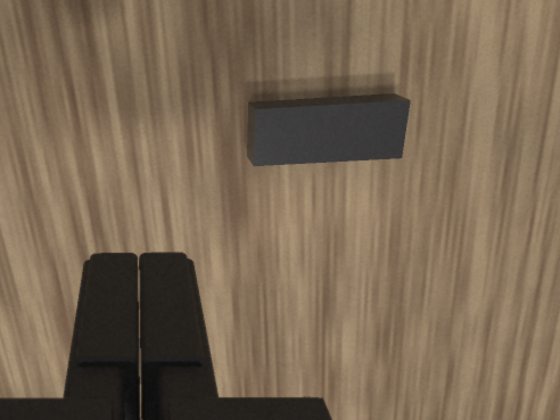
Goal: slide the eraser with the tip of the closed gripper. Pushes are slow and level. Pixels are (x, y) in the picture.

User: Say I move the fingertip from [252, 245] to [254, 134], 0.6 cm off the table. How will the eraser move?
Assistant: It slides, and turns clockwise by about 40° (seen from above).
